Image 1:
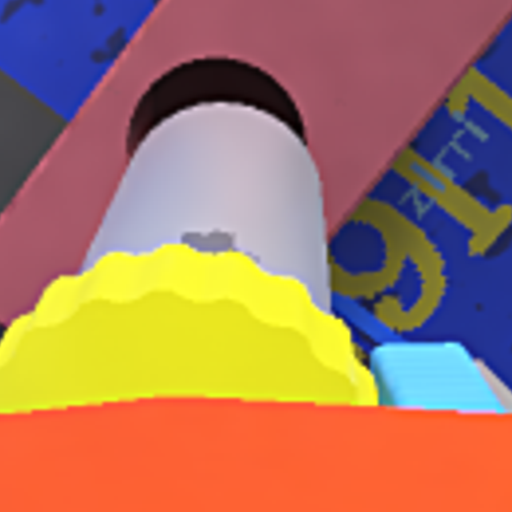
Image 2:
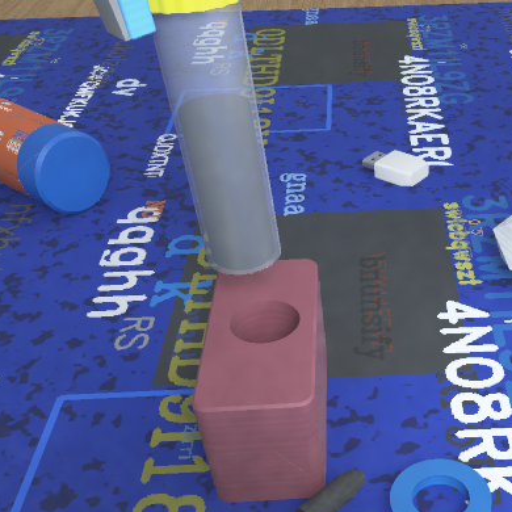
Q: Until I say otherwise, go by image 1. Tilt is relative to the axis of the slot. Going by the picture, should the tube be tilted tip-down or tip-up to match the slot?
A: tip-down
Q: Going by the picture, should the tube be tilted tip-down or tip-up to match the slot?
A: tip-down
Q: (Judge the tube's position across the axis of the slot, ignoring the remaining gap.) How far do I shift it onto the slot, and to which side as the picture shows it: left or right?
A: 2.2 mm to the left
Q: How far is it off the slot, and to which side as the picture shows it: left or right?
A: 2.2 mm to the right
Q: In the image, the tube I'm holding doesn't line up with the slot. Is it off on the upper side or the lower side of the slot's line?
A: lower
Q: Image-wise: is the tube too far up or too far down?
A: Too far down
